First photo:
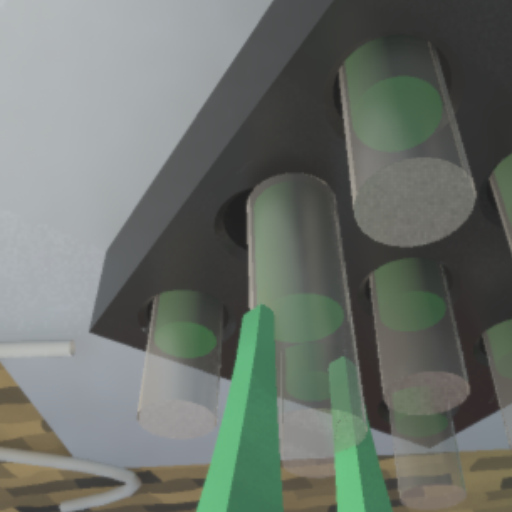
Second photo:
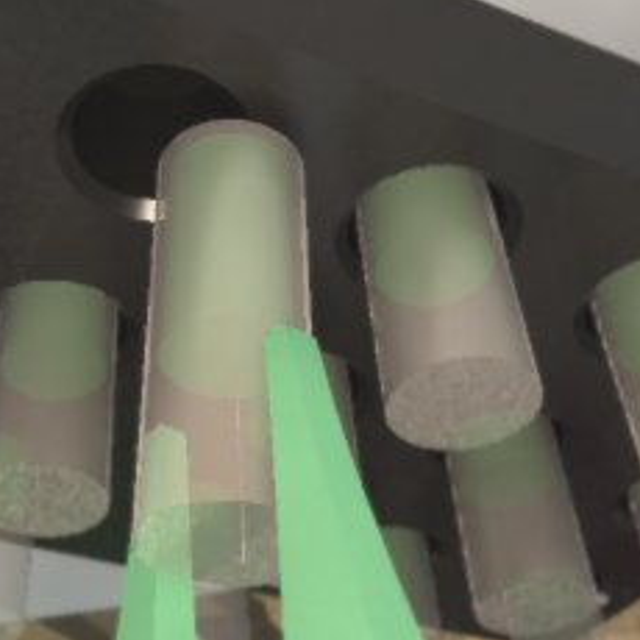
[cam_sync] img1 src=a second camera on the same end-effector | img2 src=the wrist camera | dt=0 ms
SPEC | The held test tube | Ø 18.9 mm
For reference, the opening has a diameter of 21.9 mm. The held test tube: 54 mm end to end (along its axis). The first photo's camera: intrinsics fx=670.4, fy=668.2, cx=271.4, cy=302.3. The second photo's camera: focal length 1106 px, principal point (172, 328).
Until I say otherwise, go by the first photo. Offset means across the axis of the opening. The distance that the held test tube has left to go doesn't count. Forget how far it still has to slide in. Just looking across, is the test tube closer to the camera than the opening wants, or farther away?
closer
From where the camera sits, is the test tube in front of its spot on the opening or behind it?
in front
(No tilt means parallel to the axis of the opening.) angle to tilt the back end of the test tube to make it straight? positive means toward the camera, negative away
+3°
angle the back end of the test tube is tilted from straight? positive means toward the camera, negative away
-3°
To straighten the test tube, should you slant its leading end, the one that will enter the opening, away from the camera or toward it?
away
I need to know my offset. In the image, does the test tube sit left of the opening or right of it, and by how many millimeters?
Right of it, 4.3 mm
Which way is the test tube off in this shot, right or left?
It's off to the right.
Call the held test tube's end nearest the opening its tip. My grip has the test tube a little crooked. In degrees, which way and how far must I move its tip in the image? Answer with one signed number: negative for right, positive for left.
-2°
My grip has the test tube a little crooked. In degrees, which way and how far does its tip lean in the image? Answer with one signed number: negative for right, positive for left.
2°
